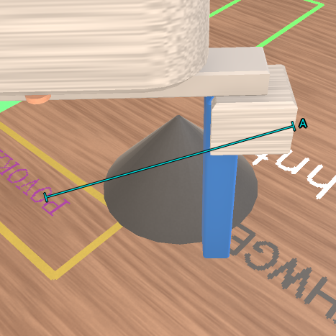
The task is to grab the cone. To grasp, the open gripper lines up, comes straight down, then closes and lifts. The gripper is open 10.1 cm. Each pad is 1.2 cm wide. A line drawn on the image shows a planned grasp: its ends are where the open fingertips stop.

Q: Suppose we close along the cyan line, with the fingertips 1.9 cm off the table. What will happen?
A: It slips out of the fingers as they lift.
